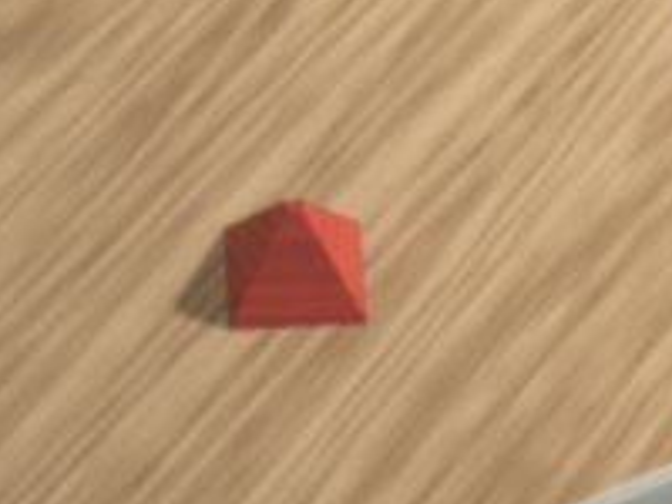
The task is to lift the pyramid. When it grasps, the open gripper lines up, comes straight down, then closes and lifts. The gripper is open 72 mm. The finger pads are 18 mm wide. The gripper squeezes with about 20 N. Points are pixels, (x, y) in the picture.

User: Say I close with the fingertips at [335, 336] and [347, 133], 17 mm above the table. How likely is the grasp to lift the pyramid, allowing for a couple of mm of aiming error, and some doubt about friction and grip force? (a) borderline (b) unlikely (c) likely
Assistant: a
